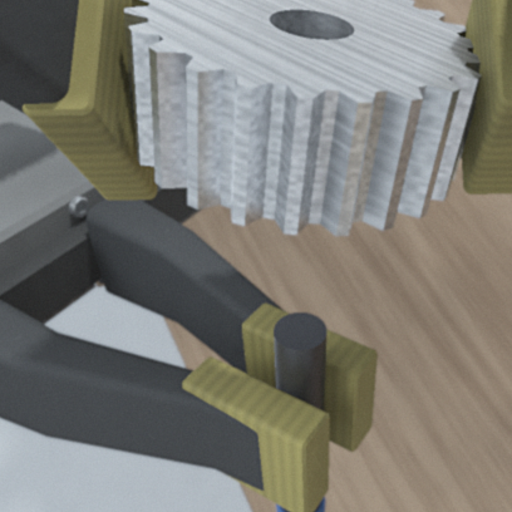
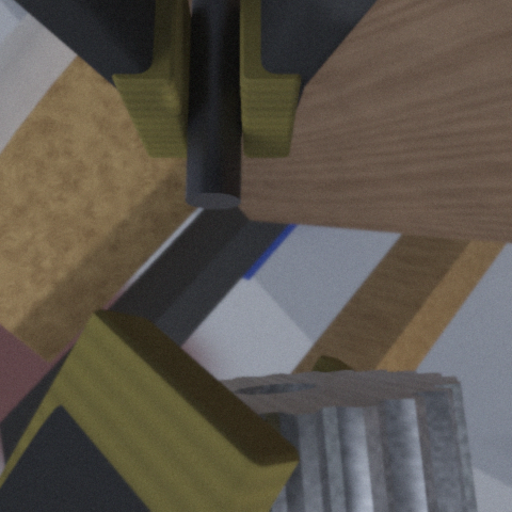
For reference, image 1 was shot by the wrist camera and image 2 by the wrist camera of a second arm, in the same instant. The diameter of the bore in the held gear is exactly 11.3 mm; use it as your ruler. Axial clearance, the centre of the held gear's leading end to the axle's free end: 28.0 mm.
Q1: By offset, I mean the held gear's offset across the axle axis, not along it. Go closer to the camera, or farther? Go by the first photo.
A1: Closer.
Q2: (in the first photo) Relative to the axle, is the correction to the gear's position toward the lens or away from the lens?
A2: Toward the lens
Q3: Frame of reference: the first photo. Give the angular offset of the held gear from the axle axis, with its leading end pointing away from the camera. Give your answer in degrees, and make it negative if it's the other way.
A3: -1.8
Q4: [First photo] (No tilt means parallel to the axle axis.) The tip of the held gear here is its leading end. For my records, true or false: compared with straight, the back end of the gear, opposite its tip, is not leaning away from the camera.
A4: False
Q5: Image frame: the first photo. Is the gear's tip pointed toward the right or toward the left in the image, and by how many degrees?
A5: Toward the left, 5.8°
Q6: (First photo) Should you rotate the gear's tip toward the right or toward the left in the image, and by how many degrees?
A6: Toward the right, 5.8°
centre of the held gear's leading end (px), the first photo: (299,143)
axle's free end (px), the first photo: (300,330)
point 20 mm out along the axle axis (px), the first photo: (300,232)
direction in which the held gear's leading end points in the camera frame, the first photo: [-0.14, 0.76, 0.63]
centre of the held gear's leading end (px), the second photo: (275,388)
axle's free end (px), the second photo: (213,201)
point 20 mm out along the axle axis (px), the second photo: (210,330)
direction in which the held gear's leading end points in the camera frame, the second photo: [-0.08, -0.99, 0.15]
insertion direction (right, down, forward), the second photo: [0.01, -0.98, 0.22]
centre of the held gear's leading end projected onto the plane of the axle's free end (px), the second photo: (274,189)
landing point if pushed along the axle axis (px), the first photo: (299,285)
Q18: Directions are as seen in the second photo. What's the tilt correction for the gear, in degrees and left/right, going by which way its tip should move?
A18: 4.8° right
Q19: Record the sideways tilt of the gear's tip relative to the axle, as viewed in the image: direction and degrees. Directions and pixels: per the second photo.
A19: Left, 4.8°
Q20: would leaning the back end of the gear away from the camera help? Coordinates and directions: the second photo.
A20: no
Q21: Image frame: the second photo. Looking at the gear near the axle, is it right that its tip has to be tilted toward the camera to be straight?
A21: No
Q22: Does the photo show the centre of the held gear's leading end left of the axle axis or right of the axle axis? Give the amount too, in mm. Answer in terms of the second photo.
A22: 9.2 mm right
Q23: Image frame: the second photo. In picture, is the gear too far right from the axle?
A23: Yes
